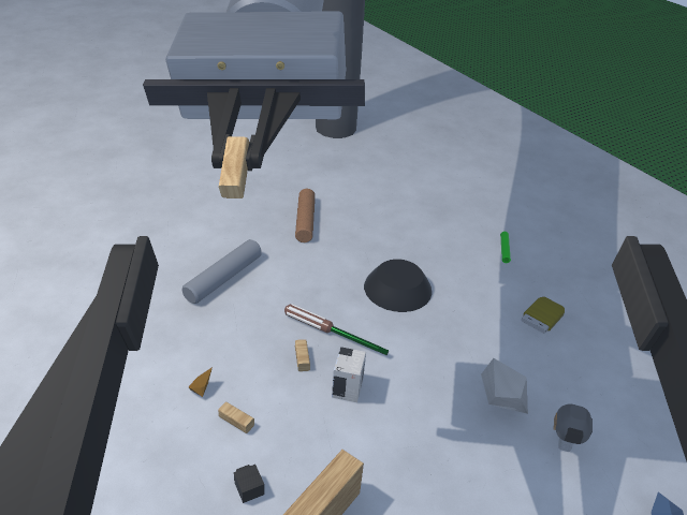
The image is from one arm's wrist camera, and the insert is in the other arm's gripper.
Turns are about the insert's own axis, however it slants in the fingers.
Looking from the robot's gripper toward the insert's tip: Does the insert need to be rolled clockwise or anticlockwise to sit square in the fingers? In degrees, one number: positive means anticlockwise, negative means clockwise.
-2
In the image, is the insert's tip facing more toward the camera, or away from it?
toward
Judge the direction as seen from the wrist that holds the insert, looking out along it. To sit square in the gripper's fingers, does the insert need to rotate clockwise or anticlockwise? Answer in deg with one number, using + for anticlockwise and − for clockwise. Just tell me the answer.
-2
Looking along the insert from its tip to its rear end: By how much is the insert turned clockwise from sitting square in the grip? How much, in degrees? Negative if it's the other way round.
2
